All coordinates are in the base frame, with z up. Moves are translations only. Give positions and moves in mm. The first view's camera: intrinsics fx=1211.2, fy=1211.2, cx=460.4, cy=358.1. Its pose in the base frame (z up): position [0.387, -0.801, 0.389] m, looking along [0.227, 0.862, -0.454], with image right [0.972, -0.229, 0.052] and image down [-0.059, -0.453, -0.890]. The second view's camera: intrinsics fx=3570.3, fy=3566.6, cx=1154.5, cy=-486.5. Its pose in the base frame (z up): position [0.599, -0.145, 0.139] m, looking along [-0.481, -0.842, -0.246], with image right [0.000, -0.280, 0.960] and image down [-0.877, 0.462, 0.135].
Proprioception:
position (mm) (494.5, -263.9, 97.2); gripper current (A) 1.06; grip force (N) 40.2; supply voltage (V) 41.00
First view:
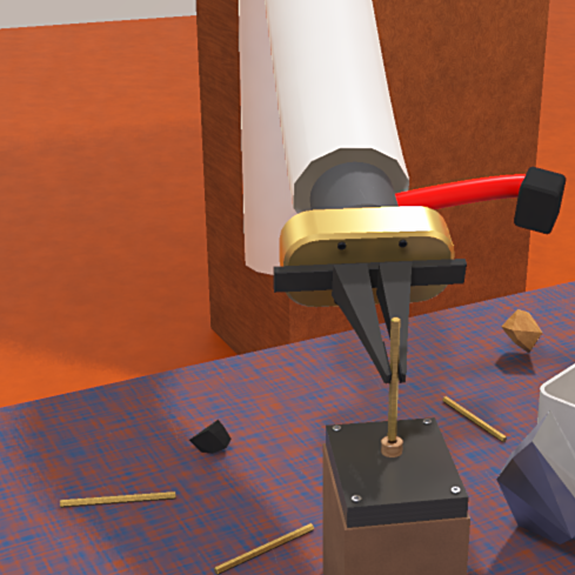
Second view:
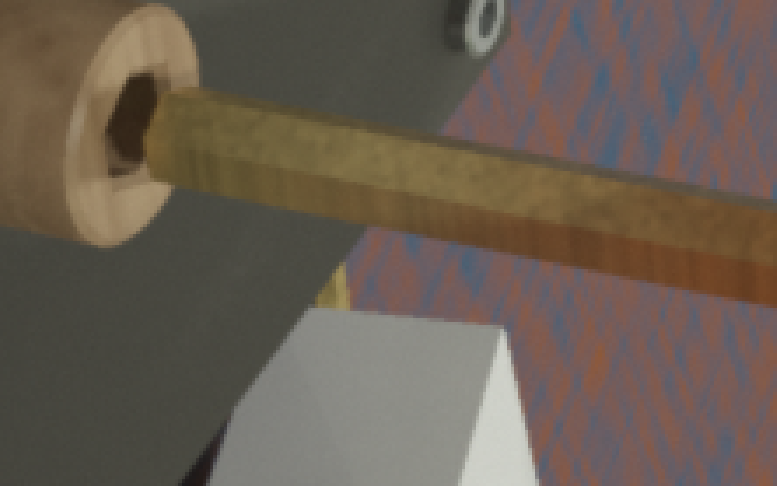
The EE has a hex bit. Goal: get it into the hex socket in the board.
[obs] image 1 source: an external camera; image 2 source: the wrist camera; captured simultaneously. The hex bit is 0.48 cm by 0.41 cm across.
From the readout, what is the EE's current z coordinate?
97.2

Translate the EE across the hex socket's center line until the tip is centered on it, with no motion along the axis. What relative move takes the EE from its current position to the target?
(0.1, 0.1, 0.0)
